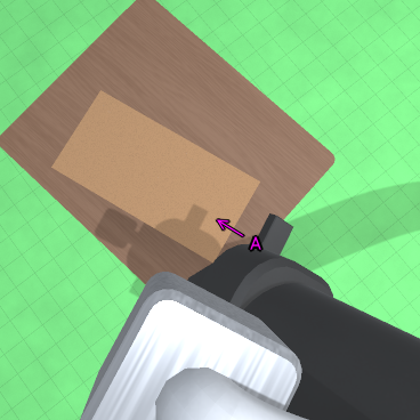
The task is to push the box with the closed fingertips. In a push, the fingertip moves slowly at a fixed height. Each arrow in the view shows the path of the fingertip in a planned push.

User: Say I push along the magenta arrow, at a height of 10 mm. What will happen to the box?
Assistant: It slides along with almost no turn.
